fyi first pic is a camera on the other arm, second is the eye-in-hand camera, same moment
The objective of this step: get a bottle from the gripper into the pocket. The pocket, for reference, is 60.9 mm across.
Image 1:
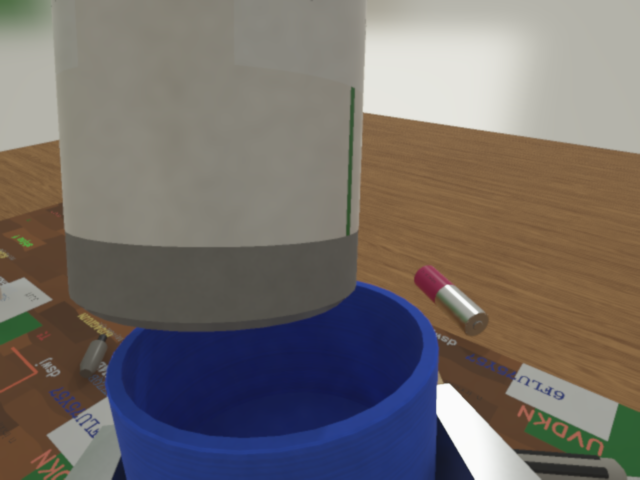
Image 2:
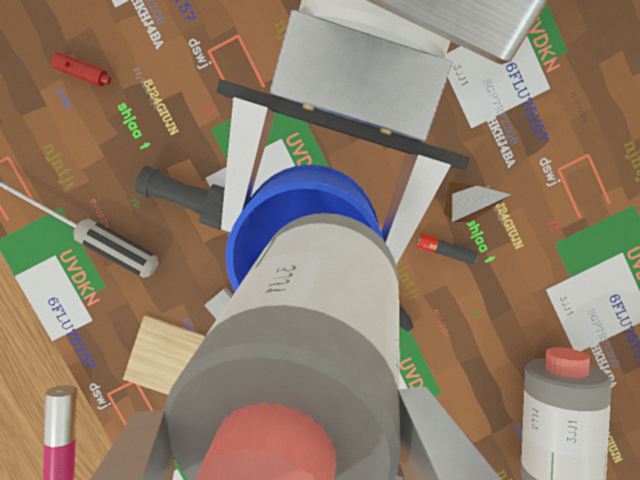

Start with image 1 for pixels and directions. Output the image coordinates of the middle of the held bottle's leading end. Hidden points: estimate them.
[221, 288]
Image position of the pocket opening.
[275, 334]
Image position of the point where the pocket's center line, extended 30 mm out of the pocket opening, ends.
[262, 195]
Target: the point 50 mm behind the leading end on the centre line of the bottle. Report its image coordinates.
[219, 23]
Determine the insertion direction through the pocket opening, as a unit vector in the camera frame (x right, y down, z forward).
[0.05, 0.95, 0.30]
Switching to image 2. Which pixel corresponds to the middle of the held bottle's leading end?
[328, 276]
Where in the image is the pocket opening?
[305, 261]
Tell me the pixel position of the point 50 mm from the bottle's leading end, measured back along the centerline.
[305, 353]
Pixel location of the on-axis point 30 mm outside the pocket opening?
[301, 288]
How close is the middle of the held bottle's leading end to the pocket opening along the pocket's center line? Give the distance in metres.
0.012 m
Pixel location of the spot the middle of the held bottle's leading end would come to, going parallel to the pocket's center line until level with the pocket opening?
[328, 267]
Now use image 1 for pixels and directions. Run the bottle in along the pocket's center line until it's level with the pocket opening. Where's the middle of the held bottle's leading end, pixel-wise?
[228, 341]
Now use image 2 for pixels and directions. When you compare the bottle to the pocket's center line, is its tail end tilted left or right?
left
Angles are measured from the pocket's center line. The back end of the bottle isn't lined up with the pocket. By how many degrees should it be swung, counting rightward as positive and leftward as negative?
+7.4°
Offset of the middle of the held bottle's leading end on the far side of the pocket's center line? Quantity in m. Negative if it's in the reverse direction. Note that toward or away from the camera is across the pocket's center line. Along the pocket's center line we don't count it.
0.002
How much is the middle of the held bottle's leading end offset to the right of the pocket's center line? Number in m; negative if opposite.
0.010
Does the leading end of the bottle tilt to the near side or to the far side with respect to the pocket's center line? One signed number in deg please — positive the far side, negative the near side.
-7.0
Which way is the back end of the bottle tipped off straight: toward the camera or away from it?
The back end is tipped away from the camera.
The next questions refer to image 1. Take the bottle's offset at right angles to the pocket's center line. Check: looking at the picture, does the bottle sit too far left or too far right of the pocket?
Too far left
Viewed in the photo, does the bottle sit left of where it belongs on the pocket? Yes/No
Yes
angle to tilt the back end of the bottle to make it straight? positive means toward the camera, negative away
+8.0°
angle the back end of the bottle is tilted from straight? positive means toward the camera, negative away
-8.0°
